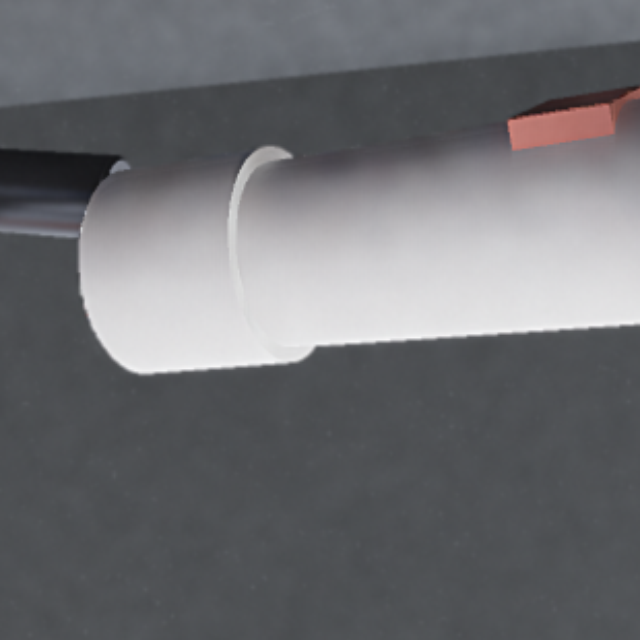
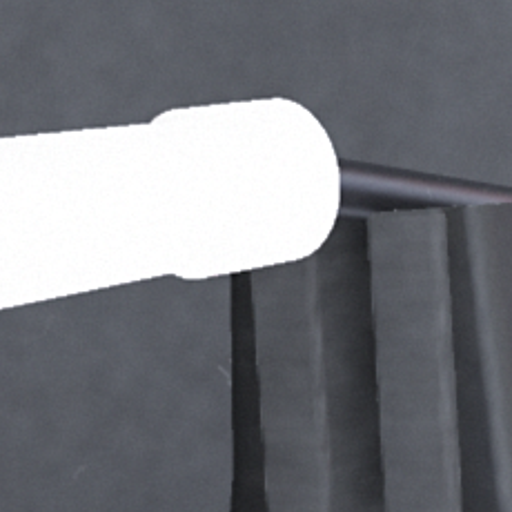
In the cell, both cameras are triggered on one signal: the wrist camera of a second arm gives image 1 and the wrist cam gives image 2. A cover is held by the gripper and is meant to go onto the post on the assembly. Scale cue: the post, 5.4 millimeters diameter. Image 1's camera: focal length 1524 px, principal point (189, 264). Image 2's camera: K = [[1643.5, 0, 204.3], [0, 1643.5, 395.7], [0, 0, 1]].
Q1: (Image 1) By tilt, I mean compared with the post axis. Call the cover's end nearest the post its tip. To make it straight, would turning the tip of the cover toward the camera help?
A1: Yes
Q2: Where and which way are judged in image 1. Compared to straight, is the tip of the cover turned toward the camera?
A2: No
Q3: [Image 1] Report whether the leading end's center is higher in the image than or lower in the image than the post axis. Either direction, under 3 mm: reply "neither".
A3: Lower
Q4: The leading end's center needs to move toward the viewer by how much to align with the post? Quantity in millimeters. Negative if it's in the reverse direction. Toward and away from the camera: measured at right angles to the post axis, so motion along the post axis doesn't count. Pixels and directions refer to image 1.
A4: -1
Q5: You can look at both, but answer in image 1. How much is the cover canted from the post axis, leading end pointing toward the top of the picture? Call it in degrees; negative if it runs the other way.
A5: -10
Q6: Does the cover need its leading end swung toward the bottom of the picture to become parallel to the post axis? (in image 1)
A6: No
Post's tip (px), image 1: (119, 198)
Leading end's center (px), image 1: (135, 271)
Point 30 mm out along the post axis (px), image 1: (612, 231)
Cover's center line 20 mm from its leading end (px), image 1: (435, 235)
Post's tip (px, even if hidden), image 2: (250, 176)
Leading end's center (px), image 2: (283, 179)
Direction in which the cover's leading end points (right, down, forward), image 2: [0.74, -0.19, 0.64]
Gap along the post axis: 2 mm
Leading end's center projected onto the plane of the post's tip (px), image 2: (295, 181)
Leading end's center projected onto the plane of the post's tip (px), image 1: (110, 269)
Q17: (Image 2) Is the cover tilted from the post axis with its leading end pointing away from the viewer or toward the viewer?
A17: Toward
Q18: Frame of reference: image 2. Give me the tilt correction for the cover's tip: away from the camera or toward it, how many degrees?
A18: Away from the camera, 9°
